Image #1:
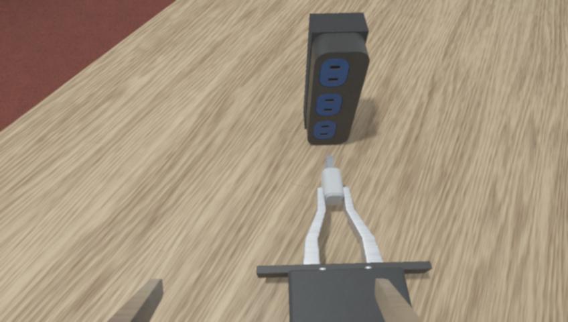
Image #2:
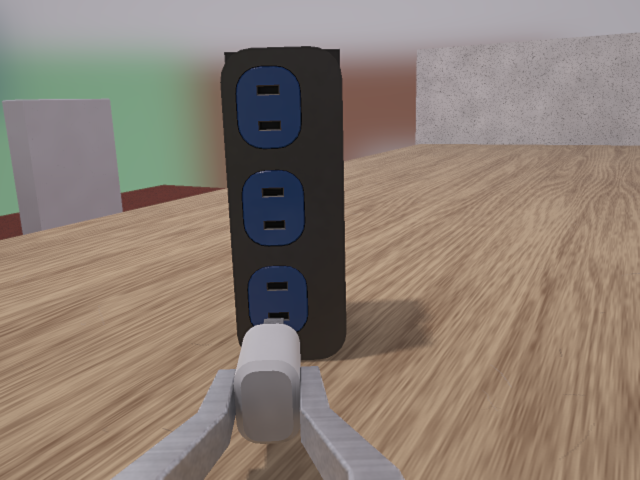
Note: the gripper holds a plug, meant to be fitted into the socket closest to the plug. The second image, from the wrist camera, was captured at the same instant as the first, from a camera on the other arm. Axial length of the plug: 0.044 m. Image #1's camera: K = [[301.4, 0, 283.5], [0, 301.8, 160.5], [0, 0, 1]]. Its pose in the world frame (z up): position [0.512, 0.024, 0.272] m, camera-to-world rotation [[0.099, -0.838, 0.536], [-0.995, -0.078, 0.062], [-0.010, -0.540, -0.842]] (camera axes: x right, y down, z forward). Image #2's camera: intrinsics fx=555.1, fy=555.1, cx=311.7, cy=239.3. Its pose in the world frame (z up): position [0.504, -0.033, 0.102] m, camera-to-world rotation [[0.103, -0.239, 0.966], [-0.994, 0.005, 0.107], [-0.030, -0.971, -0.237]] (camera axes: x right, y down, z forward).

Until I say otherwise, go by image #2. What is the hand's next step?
It's lined up and straight, so push it straight in.
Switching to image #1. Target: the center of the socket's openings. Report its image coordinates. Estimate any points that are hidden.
[324, 130]
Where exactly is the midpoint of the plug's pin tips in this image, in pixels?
[328, 159]
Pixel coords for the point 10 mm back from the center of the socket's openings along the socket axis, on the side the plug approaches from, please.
[325, 138]
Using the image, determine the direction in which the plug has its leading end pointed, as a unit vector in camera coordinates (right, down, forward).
[-0.02, -0.84, 0.54]
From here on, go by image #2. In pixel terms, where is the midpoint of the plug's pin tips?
[274, 337]
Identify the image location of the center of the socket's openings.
[278, 301]
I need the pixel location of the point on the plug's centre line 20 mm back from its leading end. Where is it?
[271, 365]
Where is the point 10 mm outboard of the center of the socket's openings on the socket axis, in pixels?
[276, 310]
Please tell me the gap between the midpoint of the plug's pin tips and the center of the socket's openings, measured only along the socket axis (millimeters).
36
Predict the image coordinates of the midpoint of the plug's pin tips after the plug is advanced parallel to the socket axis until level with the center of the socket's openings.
[278, 301]
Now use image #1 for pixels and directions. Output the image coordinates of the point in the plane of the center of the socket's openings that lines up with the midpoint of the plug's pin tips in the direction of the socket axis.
[324, 130]
